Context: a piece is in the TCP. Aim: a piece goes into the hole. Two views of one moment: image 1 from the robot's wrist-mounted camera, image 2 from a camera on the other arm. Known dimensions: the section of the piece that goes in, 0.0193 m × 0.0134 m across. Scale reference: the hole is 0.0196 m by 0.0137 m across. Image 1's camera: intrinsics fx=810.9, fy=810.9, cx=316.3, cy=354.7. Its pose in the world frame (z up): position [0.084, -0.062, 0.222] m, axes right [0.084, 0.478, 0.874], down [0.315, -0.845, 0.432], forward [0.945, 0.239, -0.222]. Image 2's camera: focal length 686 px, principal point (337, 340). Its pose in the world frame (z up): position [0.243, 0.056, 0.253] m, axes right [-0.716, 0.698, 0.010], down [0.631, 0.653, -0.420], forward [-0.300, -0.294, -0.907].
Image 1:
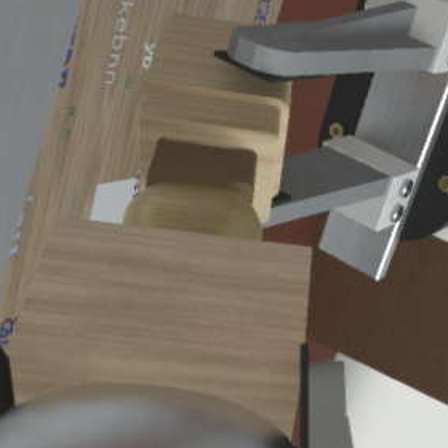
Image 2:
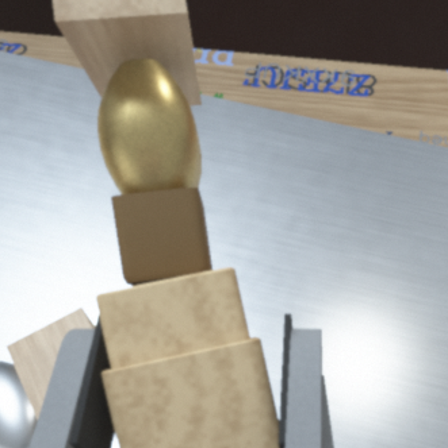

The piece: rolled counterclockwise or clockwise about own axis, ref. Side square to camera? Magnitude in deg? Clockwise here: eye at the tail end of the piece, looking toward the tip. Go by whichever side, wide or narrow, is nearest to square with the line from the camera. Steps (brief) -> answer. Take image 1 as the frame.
Across its tip, its midline runs from (159, 169) to (251, 181)
Square to the camera, that would run from (159, 163) to (251, 186)
So it's rolled about 7° counterclockwise
So: 7 deg counterclockwise
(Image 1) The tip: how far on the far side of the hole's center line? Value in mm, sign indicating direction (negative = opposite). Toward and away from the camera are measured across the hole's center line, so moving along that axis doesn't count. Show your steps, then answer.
Image 1: tip at (205, 175), hole at (206, 173)
Image 2: tip at (172, 281), hole at (173, 286)
Let g be the gap along the axis, d the offset away from image 1's camera, and s the offset to the right in image 1
s ≈ 0.0 mm
In image 1 it looks 0.3 mm out along the axis: 0.55 g + 0.84 d = 0.3
In image 2 it looks 0.7 mm out along the axis: 1.0 g - 0.02 d + 0.08 s = 0.7
Solving: g = 0.7 mm, d = -0.1 mm
So: -0.1
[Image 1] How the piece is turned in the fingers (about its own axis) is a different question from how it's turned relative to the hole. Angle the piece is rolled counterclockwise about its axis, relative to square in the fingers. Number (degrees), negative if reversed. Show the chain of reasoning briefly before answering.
Across its tip, its midline runs from (159, 169) to (251, 181)
Square in the fingers, that would run from (159, 175) to (252, 174)
So it's rolled about 9° clockwise
So: -9
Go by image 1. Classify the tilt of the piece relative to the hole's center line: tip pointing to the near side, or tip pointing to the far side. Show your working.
If it were straight, the piece would be seen about 33° from end-on
It's seen about 29° from end-on
Its tail end leans 33 - 29 = 4° to the near side, so its tip points to the far side
So: far side
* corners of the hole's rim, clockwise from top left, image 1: (156, 135), (258, 149), (252, 208), (156, 195)
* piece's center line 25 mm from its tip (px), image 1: (191, 243)
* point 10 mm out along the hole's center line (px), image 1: (199, 202)
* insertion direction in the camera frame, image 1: [0.02, -0.70, 0.71]
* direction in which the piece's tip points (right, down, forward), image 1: [0.00, -0.65, 0.76]
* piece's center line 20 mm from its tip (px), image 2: (155, 162)
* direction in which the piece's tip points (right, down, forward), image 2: [0.13, 0.99, 0.04]
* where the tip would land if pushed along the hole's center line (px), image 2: (173, 285)
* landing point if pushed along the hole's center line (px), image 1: (206, 173)
